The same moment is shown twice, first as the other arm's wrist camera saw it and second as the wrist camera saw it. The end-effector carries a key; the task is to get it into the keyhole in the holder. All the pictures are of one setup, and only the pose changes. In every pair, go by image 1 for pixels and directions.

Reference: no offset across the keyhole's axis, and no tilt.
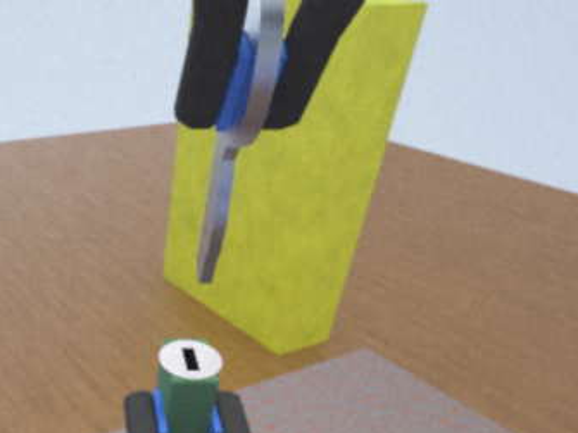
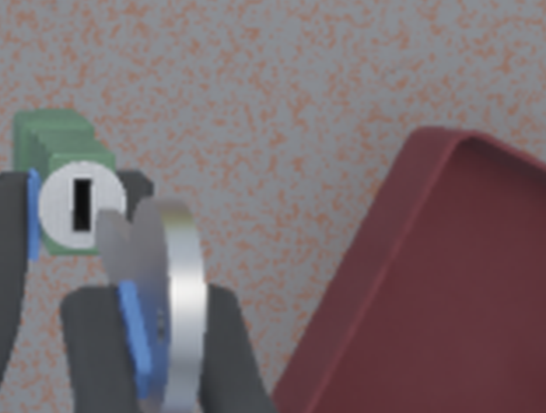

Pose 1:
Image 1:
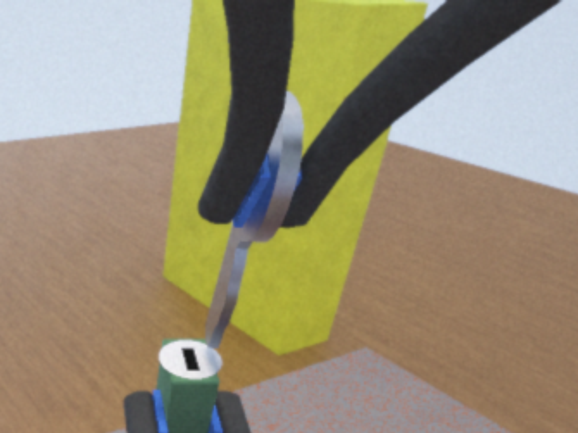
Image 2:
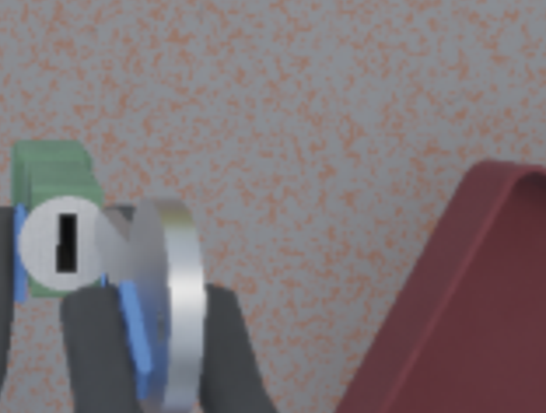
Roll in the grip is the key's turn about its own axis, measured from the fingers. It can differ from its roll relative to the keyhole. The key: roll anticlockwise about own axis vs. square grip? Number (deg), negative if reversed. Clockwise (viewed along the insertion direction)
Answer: 0

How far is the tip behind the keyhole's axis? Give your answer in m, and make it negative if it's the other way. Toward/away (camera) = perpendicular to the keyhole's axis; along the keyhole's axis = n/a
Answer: 0.004

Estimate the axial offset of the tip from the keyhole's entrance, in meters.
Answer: 0.003 m
